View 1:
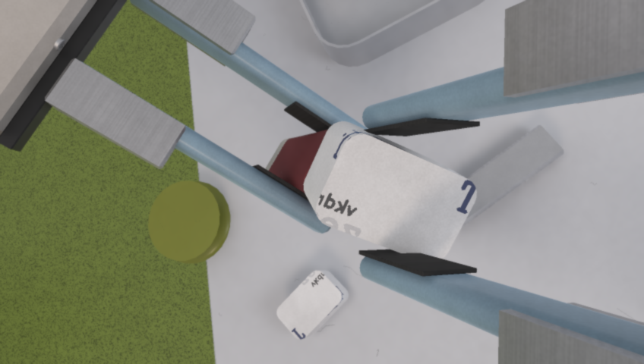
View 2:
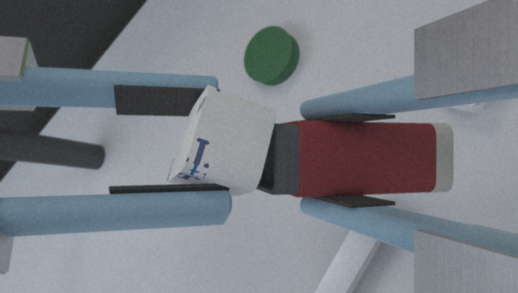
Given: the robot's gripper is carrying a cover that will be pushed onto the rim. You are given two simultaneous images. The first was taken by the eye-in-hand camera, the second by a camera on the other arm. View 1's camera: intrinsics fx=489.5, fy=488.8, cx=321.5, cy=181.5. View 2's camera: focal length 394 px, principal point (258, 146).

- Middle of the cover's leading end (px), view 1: (375, 180)
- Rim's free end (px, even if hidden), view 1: (375, 185)
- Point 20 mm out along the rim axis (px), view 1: (399, 186)
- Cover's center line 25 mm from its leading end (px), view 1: (396, 200)
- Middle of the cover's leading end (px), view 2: (246, 158)
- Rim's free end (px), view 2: (258, 157)
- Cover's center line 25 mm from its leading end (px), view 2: (190, 139)
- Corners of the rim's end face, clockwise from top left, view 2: (245, 128), (276, 122), (276, 196), (245, 184)
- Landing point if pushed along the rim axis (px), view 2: (260, 158)
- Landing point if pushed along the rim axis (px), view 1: (368, 180)
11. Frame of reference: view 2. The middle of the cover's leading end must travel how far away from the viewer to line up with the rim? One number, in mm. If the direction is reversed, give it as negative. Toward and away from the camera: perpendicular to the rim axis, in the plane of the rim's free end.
3.6
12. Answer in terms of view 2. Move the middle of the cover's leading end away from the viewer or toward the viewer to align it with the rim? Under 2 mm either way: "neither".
Away
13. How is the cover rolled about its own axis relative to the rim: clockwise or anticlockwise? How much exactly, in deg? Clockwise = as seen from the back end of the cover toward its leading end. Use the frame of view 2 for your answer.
Anticlockwise, 11 degrees
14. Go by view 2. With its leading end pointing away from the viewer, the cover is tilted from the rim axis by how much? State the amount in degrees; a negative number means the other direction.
1
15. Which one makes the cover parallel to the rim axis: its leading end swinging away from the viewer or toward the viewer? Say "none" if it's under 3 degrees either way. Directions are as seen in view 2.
none
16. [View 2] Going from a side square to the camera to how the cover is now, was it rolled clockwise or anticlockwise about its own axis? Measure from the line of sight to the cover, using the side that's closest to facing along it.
Anticlockwise
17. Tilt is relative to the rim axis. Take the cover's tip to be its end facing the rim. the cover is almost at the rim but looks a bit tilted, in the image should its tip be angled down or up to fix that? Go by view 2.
its tip should be angled up.
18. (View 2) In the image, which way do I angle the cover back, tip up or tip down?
Tip up
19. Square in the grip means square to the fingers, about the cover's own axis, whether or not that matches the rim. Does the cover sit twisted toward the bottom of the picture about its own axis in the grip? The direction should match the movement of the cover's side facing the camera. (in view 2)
Yes
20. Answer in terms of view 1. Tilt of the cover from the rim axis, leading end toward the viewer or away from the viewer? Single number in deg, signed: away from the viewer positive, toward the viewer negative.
9
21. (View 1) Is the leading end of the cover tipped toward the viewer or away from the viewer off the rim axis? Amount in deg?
Away, 9 degrees
